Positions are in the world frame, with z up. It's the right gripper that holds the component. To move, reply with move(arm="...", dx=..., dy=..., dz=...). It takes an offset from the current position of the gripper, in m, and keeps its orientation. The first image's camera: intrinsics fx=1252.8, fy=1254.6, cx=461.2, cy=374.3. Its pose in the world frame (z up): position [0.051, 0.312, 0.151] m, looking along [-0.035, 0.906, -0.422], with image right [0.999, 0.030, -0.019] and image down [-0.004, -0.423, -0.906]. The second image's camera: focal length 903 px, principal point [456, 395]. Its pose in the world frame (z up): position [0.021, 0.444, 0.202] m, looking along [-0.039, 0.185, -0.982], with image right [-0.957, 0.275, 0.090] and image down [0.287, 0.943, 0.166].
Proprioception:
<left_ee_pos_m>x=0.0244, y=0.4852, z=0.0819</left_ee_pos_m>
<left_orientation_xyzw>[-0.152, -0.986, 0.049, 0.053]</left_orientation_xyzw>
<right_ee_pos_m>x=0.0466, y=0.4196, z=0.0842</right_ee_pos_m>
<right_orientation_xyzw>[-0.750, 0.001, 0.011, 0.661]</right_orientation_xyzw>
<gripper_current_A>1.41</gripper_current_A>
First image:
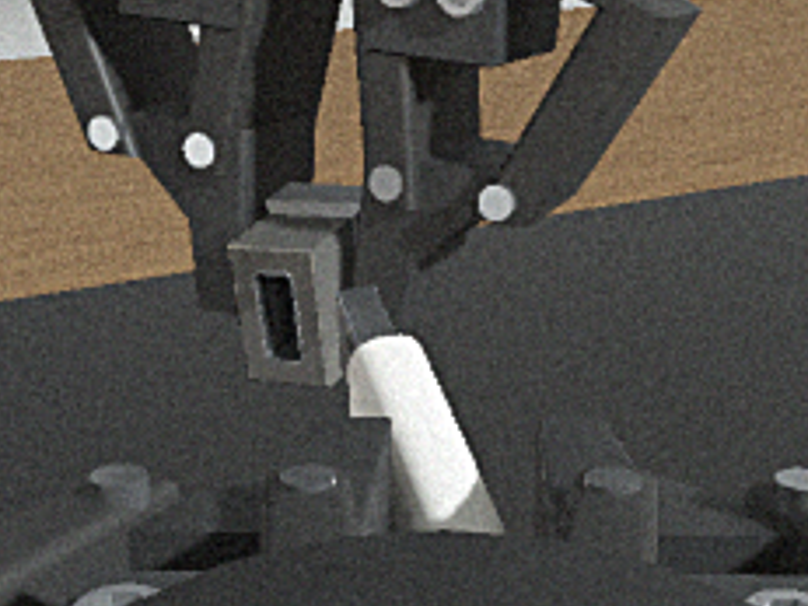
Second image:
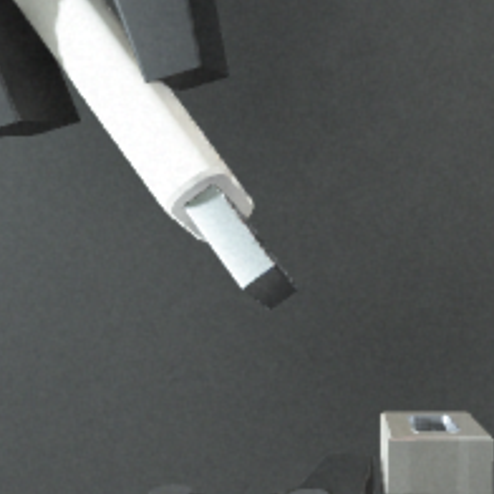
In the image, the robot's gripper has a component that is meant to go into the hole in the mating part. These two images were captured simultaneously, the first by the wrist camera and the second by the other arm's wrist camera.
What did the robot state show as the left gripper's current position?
x=0.0244, y=0.4852, z=0.0819

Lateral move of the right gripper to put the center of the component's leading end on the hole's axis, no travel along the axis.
move(arm="right", dx=-0.0184, dy=0.0059, dz=-0.0085)
